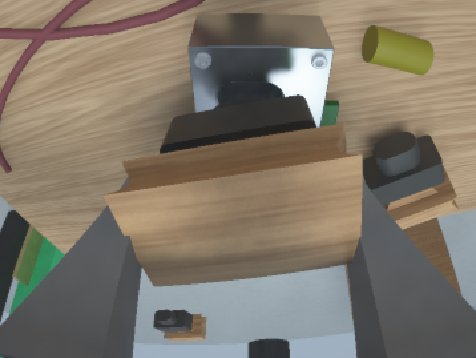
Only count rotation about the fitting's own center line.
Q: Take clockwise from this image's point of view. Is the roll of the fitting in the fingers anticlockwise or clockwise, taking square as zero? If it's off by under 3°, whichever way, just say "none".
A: anticlockwise
